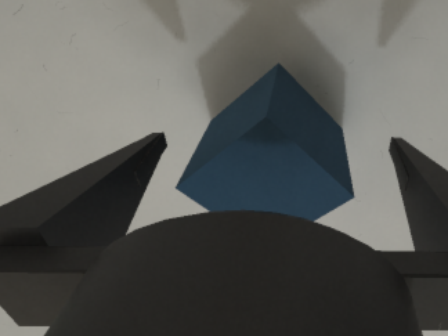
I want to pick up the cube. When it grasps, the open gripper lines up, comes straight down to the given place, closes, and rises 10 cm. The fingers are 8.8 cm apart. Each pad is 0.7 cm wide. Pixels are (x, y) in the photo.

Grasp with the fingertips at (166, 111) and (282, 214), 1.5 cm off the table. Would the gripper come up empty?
No.
